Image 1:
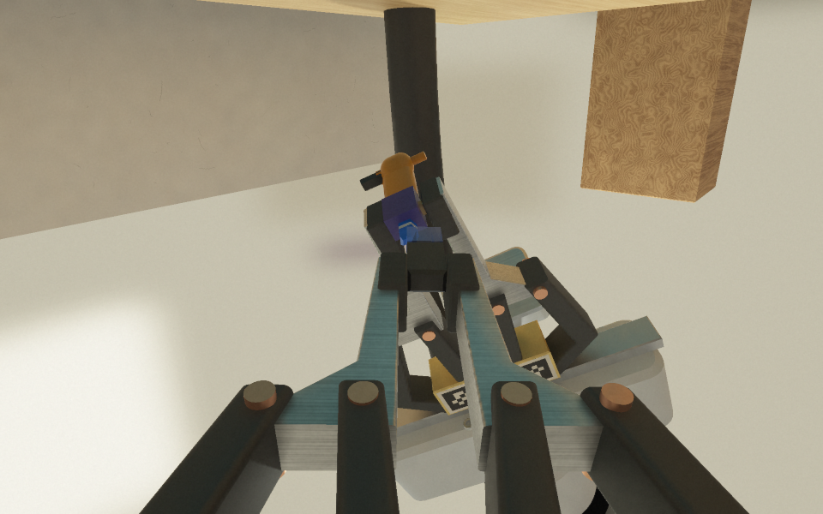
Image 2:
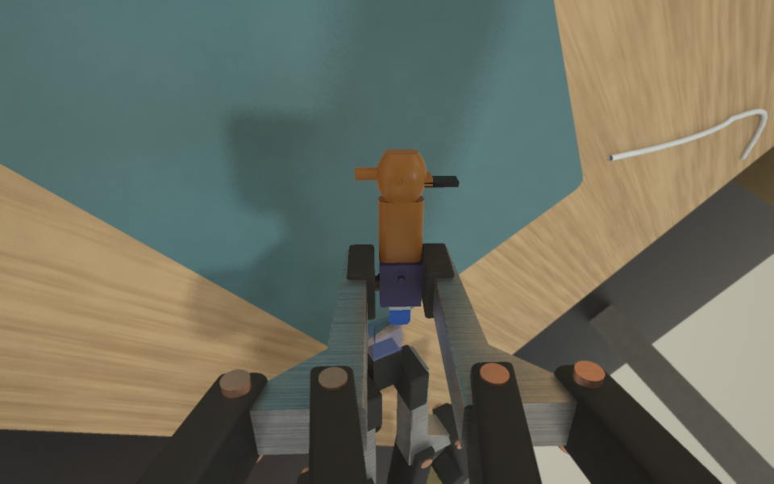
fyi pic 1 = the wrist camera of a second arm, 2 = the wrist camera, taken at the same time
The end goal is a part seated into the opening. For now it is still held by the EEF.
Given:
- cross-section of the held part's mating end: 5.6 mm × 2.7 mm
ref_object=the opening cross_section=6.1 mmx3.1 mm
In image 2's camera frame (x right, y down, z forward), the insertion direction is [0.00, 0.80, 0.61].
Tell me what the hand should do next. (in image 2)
Tilt the part's rear end 11 degrees closer to the camera, pivoting on its tip. Turn it 26 degrees counterclockwise, as seen from its rear end. Shift the part 4.5 mm left. Then slide it straight in.
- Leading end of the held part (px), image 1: (408,240)
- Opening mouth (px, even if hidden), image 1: (423,236)
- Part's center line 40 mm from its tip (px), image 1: (397,169)
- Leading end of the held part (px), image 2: (399,322)
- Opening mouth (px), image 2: (382,326)
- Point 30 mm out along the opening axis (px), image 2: (382,236)
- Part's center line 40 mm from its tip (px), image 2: (401,178)
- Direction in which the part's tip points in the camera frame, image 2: [0.00, 0.90, 0.44]
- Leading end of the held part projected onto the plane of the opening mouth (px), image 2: (399,326)
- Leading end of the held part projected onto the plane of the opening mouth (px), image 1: (408,243)
